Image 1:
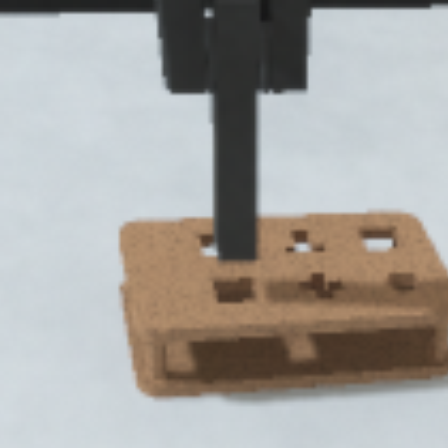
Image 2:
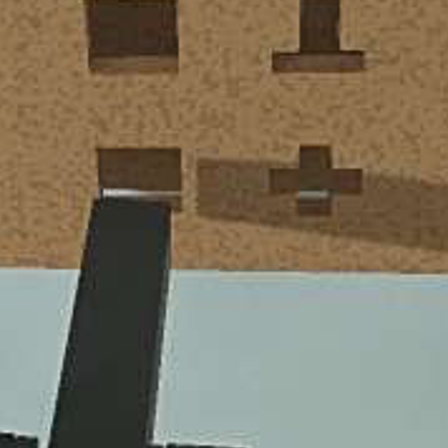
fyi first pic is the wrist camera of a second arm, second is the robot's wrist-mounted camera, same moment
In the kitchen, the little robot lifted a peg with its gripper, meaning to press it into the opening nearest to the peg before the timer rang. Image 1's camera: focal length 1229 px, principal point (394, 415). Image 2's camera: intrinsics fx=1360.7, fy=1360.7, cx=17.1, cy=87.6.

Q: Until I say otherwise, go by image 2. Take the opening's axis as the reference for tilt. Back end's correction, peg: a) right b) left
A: a
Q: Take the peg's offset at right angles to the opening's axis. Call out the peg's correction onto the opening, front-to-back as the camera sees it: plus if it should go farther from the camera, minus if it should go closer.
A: +1.0 mm
